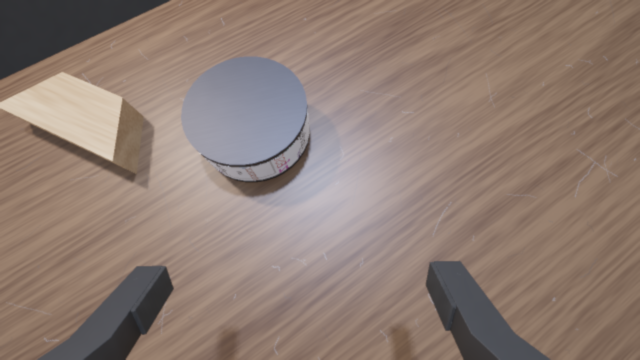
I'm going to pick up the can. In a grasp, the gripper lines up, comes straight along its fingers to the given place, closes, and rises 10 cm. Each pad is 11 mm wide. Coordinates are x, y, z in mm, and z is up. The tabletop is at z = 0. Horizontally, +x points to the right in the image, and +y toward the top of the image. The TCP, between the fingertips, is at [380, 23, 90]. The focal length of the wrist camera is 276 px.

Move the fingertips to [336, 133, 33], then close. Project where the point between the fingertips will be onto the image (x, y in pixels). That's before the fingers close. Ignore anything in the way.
[245, 105]

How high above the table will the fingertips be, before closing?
33 mm

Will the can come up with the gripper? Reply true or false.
true

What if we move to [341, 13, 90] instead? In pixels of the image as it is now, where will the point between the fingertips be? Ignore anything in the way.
[184, 308]

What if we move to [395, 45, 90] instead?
[340, 215]
